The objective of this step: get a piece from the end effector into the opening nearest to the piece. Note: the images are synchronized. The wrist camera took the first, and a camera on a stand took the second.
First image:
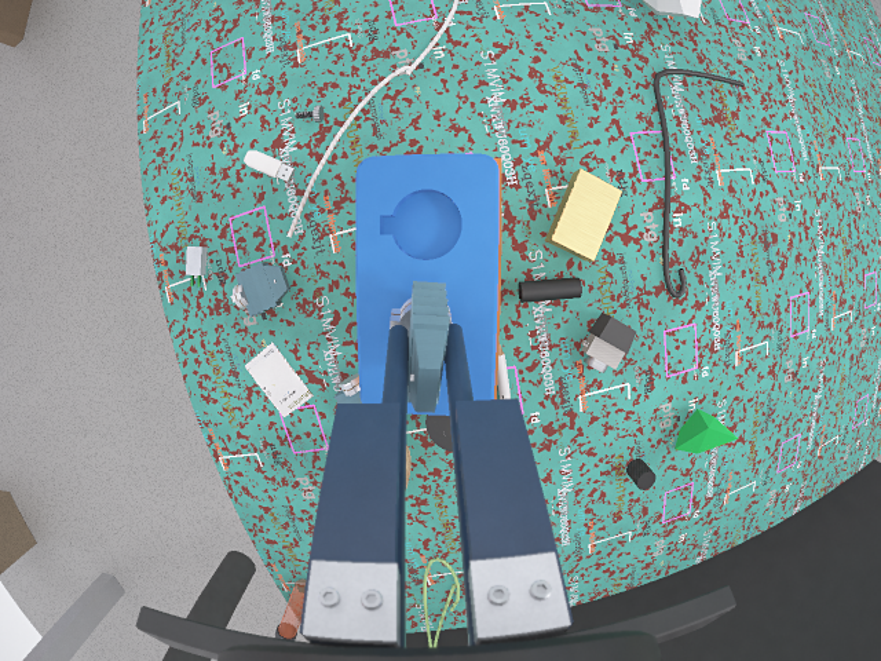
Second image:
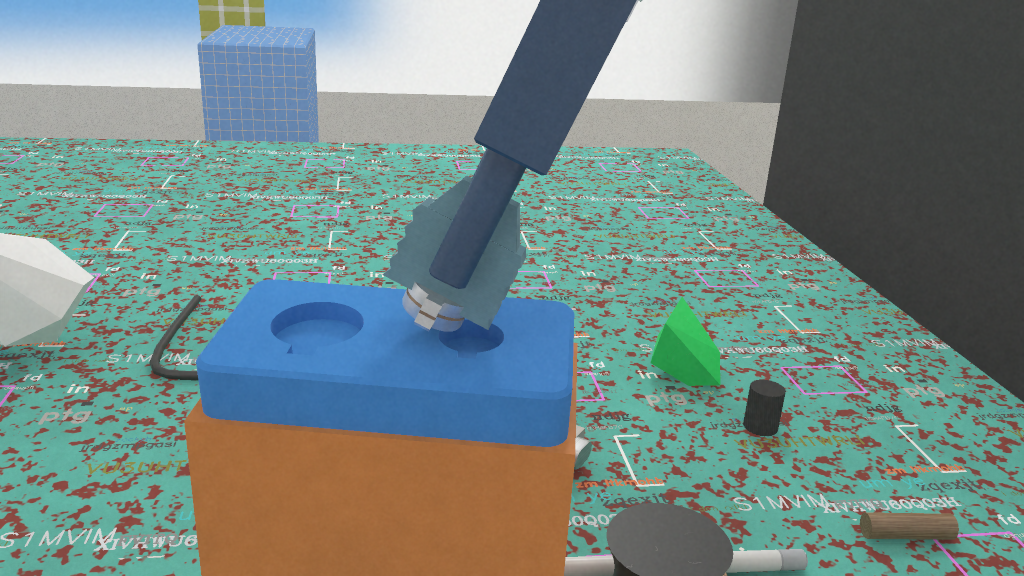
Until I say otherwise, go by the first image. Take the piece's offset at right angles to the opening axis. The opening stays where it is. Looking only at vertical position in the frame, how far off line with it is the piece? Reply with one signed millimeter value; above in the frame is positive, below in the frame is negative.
+14 mm

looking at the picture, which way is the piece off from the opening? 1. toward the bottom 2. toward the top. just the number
2

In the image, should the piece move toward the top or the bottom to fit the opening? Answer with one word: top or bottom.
bottom

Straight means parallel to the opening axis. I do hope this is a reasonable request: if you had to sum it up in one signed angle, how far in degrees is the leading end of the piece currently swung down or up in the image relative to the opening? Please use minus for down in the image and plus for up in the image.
+23.1°

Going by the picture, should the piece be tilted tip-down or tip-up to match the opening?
tip-down

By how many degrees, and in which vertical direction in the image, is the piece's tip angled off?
23.1° up

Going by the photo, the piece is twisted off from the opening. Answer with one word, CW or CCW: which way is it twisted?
CW

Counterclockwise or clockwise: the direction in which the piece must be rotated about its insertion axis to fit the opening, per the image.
counterclockwise

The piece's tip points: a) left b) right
a
